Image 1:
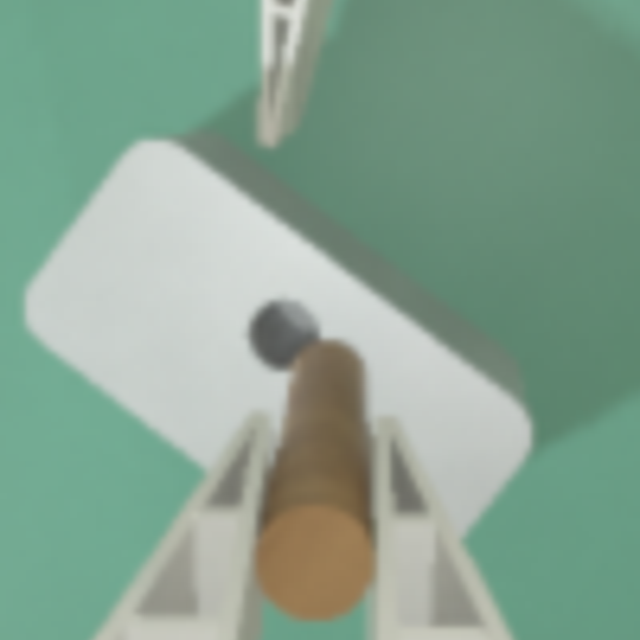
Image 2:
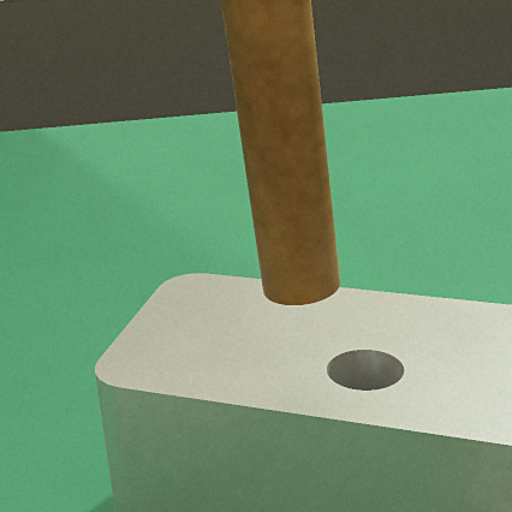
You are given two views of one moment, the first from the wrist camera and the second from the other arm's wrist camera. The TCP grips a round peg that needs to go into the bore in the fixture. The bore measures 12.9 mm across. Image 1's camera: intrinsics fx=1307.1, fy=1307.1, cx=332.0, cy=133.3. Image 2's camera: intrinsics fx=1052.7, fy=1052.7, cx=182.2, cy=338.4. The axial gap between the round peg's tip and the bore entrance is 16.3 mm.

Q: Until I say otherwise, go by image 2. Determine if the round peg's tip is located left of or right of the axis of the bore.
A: left
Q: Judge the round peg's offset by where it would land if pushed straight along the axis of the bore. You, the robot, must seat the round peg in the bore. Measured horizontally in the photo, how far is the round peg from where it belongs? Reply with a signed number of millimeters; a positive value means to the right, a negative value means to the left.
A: -10 mm
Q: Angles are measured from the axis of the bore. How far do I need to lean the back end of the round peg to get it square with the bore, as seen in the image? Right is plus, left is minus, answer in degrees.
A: 5.0°
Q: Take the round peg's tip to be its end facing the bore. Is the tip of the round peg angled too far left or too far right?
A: Too far right
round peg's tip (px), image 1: [329, 376]
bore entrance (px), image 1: [284, 335]
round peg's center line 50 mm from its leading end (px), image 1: [321, 477]
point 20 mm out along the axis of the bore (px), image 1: [266, 359]
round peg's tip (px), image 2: [301, 286]
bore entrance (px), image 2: [365, 369]
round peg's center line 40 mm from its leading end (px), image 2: [270, 40]
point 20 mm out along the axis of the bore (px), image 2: [366, 262]
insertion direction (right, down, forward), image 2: [0.08, 0.86, 0.50]
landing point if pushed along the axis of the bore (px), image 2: [303, 371]
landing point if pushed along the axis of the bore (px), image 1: [339, 355]
